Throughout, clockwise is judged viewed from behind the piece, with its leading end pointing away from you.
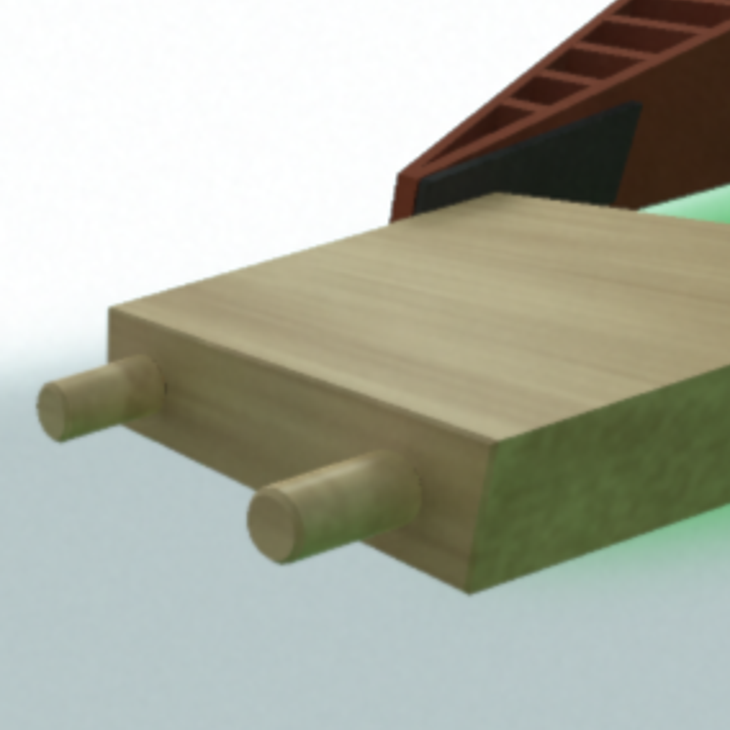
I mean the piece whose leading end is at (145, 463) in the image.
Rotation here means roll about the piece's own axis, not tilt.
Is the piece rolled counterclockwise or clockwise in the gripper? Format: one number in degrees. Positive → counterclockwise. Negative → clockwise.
-7
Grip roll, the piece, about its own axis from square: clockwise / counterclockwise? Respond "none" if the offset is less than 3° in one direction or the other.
clockwise
